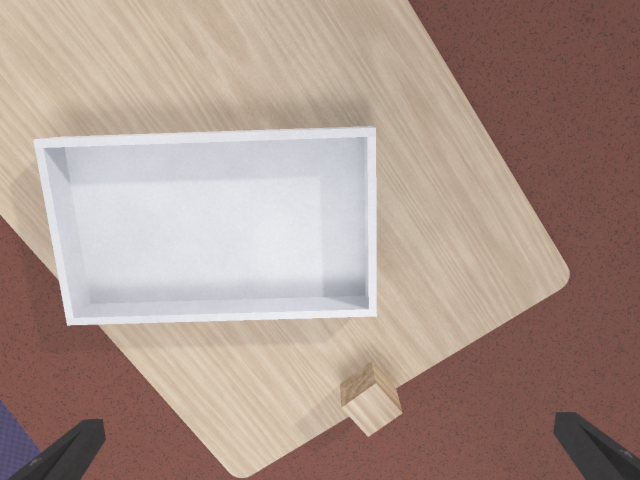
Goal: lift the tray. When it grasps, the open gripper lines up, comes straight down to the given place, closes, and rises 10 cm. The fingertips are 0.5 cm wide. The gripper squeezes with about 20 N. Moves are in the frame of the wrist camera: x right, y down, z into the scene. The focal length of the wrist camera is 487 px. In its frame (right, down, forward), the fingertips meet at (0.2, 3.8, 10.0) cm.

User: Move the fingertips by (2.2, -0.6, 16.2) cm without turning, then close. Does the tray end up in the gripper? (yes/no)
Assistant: no

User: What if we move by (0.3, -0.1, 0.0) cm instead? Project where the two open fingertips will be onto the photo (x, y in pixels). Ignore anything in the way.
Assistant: (118, 426) and (568, 420)

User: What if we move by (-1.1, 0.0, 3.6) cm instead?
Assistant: (120, 379) and (451, 374)

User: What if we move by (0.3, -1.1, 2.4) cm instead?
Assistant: (157, 351) and (520, 345)

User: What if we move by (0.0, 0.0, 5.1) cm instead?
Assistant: (177, 365) and (475, 360)

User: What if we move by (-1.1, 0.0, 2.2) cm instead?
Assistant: (98, 394) and (465, 389)

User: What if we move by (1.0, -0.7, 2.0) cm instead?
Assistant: (182, 369) and (556, 363)
